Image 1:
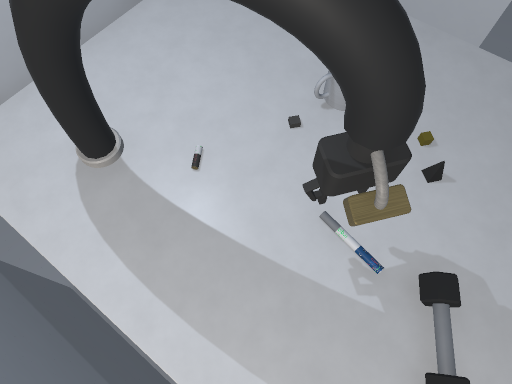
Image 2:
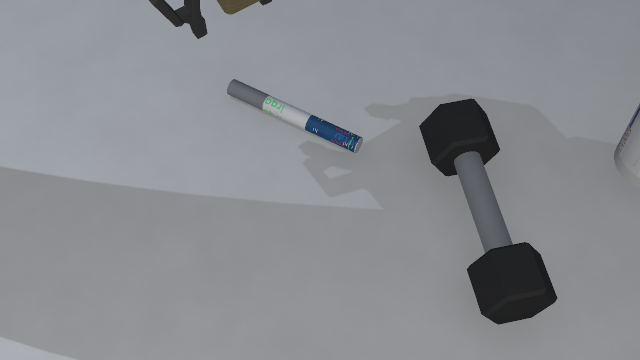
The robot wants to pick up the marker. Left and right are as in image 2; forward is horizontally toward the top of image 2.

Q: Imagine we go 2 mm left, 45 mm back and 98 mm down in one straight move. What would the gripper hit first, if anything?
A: Nothing
